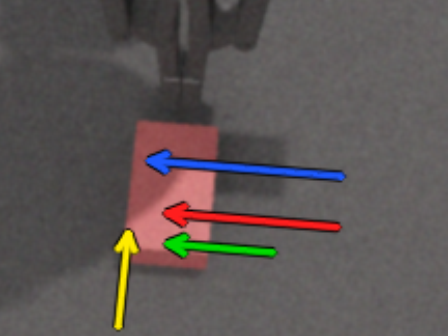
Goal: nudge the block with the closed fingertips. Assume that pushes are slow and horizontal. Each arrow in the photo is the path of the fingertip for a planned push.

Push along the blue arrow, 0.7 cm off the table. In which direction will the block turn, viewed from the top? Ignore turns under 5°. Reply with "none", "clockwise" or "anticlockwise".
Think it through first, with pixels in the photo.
The push goes from (341, 176) to (150, 160).
In the photo, it goes mostly left.
The center of mass is at (171, 194).
The push's line passes above the center of mass.
Pushing left, above the center of mass, turns it counterclockwise.
Answer: anticlockwise
